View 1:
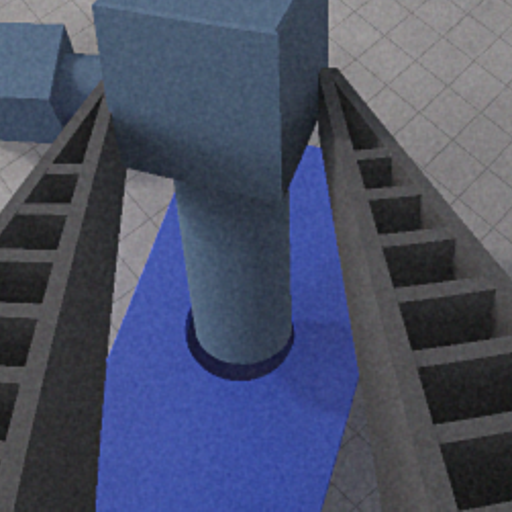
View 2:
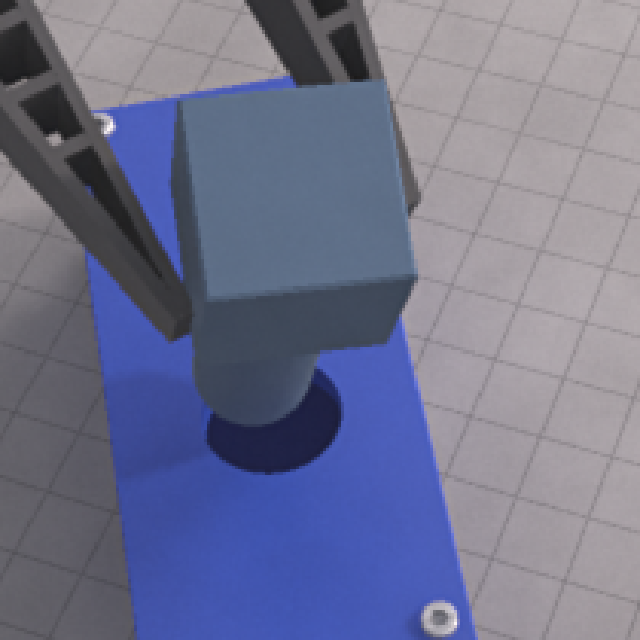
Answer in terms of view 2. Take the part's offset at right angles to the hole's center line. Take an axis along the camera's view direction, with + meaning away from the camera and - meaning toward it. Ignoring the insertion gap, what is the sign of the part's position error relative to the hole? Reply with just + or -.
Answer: +

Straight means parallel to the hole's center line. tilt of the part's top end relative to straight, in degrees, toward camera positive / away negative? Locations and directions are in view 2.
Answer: +20.3°

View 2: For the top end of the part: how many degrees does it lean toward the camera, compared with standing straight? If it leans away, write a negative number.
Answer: +20.3°

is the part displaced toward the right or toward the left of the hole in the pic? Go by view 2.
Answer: toward the left

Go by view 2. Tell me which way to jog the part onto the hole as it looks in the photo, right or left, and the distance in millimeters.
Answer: Right, 2 millimeters

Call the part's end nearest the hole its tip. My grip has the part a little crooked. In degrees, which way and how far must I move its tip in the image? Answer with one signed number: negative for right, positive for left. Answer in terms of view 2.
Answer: -6.9°

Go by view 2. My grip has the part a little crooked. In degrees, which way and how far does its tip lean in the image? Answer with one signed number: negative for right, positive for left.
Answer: 6.9°

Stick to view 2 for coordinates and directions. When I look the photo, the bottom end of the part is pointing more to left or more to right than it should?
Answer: left
